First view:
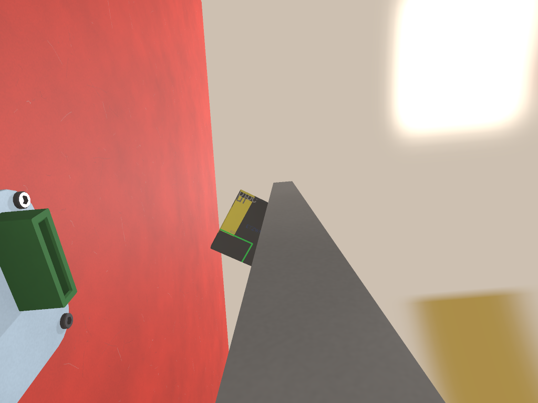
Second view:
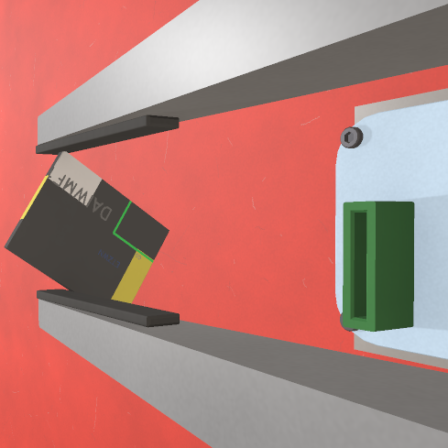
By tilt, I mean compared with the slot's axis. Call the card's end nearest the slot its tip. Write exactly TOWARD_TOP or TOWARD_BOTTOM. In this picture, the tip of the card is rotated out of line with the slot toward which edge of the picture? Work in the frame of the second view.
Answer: TOWARD_BOTTOM
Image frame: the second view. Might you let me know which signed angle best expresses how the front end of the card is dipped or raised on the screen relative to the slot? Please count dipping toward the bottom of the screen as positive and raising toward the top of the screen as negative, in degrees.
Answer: +33°
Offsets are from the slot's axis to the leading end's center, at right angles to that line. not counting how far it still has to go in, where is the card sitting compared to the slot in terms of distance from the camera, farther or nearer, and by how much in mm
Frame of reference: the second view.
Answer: farther, 15.5 mm
